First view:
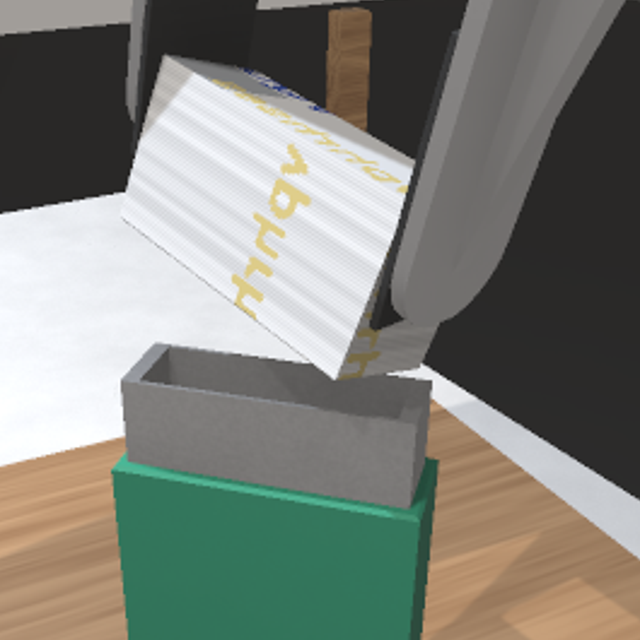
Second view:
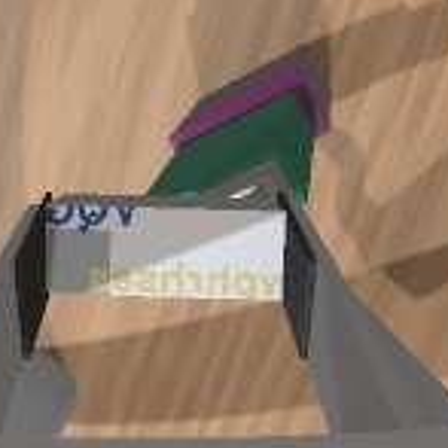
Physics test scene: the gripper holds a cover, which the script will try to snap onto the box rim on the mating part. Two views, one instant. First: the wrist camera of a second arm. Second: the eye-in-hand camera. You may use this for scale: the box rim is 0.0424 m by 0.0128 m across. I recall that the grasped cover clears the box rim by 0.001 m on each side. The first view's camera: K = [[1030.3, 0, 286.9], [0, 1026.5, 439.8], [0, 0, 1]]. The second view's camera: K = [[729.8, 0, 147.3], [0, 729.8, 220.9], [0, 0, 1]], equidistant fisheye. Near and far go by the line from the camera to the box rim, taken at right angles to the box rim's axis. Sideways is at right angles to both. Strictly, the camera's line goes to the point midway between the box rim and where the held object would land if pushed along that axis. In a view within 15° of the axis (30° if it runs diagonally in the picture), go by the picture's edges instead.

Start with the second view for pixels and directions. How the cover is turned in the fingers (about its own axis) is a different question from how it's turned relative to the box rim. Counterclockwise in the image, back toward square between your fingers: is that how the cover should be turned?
Yes
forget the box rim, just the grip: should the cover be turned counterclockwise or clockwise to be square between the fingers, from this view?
counterclockwise
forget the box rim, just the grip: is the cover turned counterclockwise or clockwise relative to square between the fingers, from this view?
clockwise
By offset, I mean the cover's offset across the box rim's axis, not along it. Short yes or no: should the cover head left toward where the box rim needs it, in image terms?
No
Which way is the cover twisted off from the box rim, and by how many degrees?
Clockwise, 30.4°
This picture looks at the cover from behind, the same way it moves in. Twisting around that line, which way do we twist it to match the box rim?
Counterclockwise.
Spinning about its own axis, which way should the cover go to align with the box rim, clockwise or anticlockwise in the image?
It should go anticlockwise.
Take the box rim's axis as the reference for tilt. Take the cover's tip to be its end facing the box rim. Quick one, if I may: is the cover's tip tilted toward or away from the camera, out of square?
Away
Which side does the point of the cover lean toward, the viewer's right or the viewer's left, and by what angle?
The viewer's left, 4.0°
